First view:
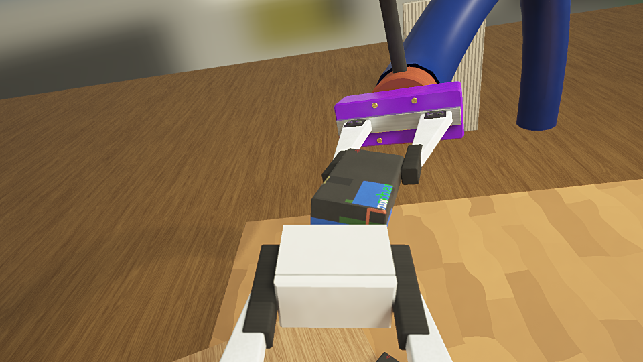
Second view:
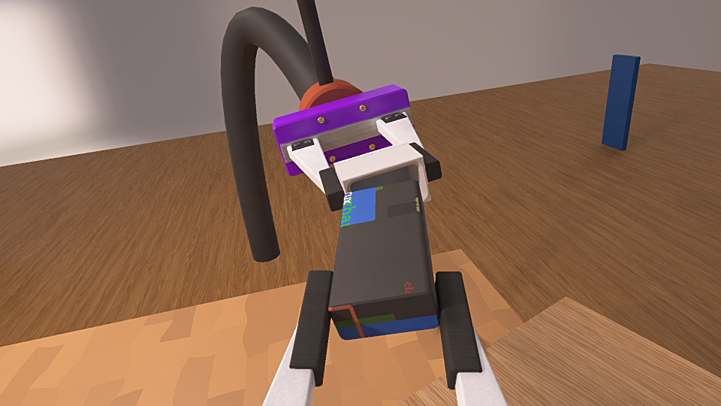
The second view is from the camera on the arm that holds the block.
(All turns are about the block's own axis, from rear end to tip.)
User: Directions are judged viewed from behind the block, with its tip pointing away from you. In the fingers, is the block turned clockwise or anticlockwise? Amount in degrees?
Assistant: 13° anticlockwise
